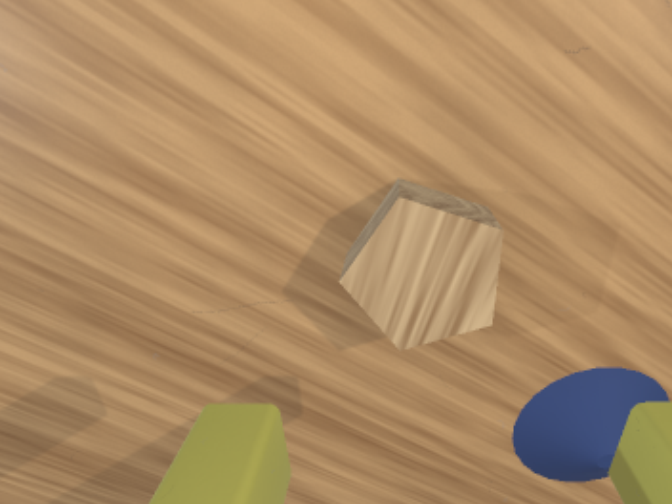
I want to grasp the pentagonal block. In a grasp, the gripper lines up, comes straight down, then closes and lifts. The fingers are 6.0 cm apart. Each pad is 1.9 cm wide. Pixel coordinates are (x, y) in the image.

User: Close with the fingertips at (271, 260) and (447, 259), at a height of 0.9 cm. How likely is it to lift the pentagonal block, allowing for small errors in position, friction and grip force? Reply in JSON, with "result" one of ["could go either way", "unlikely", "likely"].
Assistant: {"result": "unlikely"}
